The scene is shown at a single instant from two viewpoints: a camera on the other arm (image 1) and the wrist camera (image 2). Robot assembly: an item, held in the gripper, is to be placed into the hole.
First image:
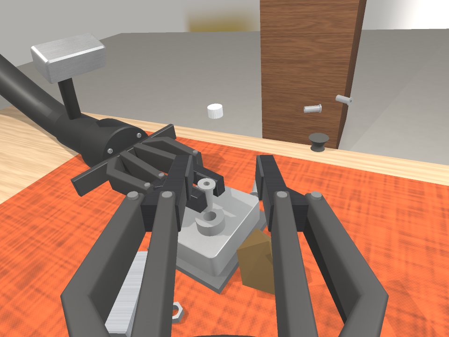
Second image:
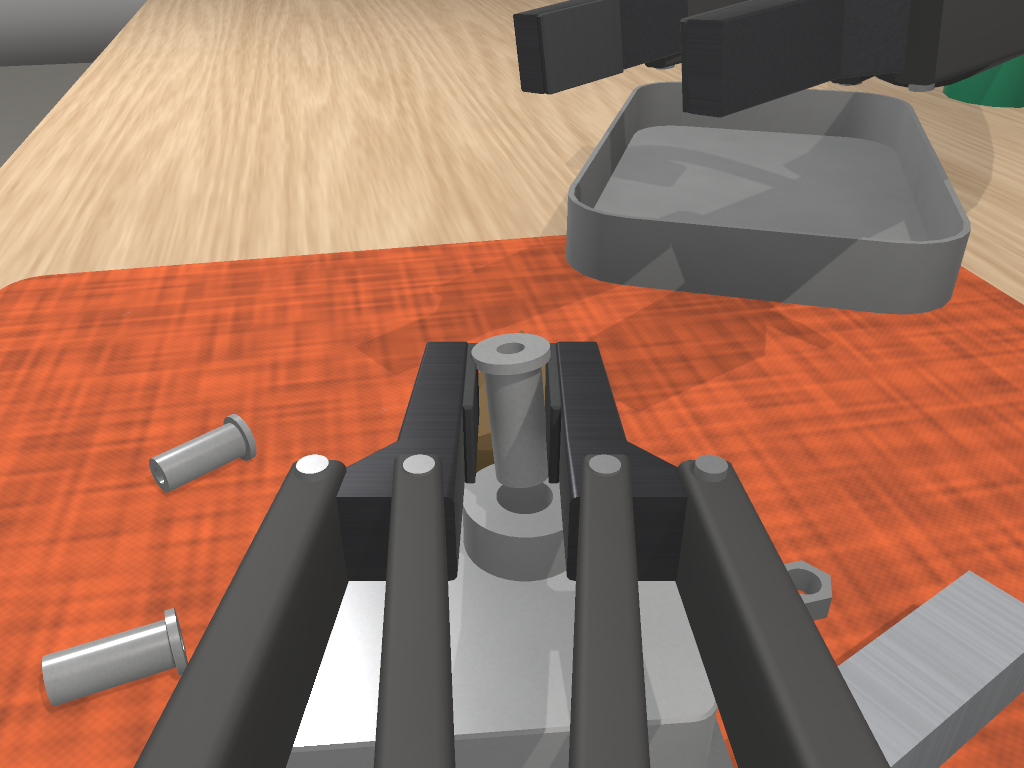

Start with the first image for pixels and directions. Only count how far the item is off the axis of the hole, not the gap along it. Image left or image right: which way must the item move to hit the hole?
Image right
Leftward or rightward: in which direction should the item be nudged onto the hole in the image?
Rightward
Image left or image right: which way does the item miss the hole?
Image left
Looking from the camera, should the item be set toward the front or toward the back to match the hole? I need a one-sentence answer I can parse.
It should be set toward the front.
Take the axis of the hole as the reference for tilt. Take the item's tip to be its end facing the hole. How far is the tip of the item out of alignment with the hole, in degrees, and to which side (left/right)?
8 degrees, left
